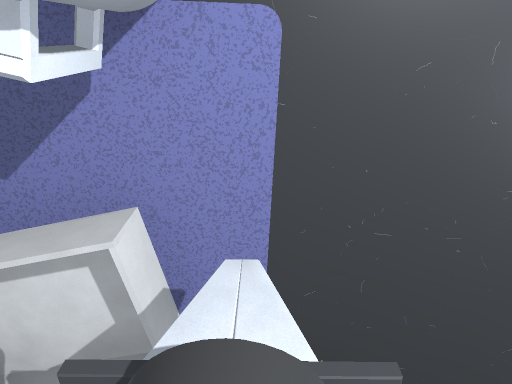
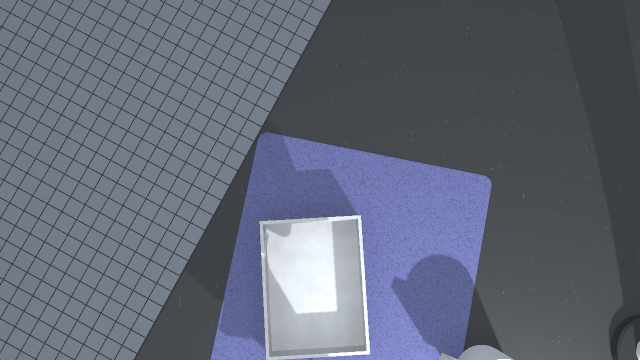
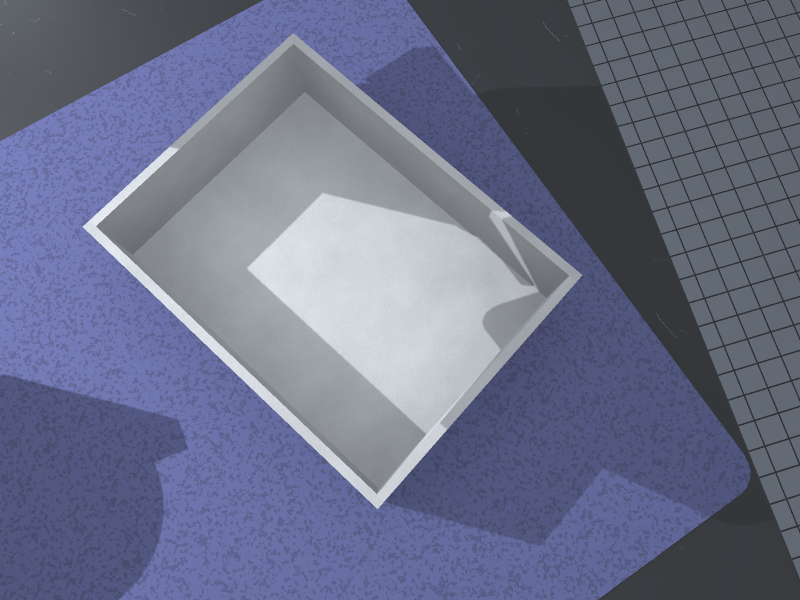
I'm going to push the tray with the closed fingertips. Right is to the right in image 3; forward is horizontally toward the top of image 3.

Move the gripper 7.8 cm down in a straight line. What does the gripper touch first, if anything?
The table
